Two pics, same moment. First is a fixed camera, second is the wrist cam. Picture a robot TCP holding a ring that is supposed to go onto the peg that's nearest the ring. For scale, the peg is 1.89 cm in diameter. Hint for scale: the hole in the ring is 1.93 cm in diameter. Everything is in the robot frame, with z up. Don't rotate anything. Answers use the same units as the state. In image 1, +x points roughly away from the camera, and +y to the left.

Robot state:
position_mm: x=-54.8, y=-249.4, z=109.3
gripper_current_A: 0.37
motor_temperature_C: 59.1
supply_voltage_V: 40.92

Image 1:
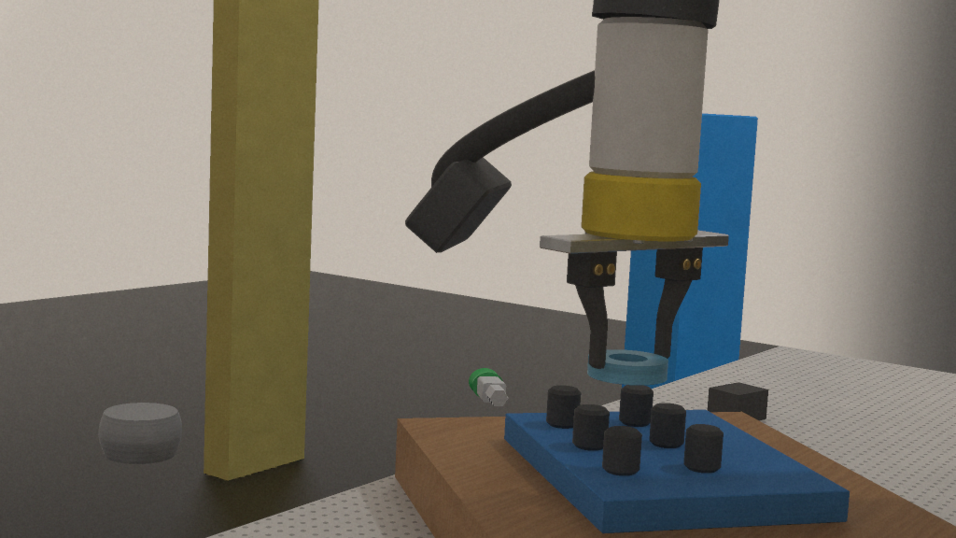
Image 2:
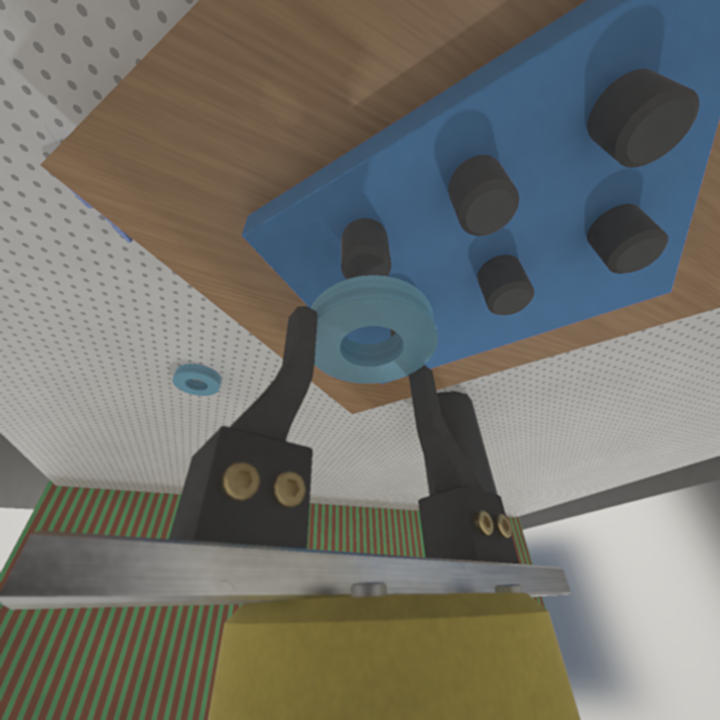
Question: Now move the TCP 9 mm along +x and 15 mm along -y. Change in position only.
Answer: x=9.0, y=-15.0, z=0.0
